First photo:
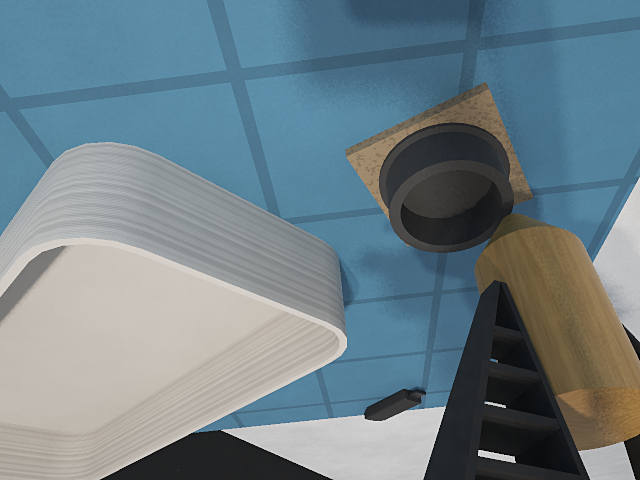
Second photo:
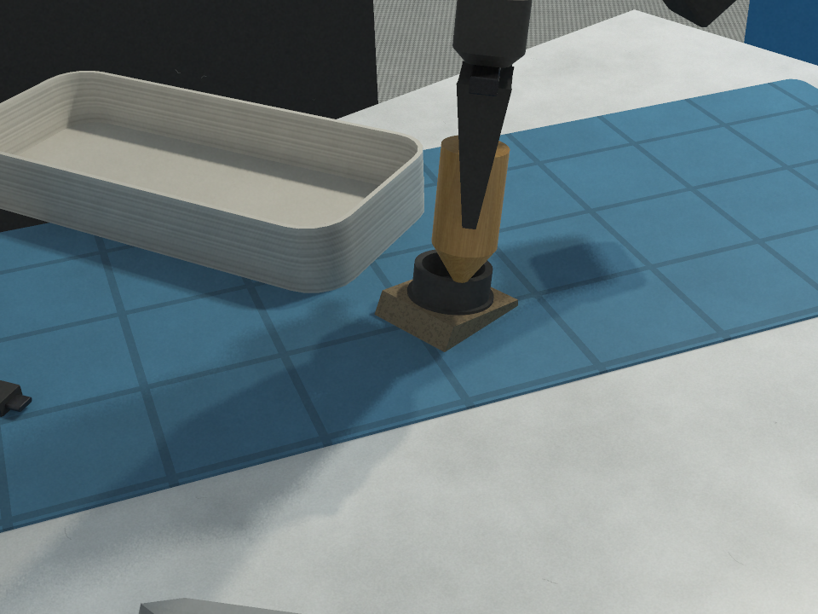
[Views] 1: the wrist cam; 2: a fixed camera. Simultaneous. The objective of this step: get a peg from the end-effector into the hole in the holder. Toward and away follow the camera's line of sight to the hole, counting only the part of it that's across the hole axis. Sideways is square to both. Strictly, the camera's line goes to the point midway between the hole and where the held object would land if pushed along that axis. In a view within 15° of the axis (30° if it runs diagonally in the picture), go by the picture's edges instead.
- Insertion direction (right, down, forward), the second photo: [-0.08, 0.89, 0.45]
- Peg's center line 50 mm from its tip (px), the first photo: x=572, y=385
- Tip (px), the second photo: x=460, y=279
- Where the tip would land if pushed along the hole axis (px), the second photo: x=459, y=283
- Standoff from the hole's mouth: 2 mm
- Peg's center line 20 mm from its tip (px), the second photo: x=465, y=235
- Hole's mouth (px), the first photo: x=450, y=210
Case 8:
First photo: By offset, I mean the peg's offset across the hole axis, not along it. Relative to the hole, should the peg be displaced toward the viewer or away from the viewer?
Toward the viewer
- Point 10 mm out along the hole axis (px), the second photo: x=456, y=243
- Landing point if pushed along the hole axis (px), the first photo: x=511, y=217
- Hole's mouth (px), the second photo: x=453, y=265
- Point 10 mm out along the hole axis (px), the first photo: x=456, y=235
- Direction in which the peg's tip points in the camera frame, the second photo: [-0.08, 0.89, 0.45]
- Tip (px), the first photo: x=513, y=222
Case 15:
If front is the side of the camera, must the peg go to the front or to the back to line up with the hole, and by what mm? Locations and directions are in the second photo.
To the back, 17 mm.
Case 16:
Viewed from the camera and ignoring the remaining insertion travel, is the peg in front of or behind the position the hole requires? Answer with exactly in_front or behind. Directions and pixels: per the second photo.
in_front
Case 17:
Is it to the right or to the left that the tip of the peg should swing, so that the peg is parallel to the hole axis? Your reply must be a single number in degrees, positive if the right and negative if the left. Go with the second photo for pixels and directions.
0
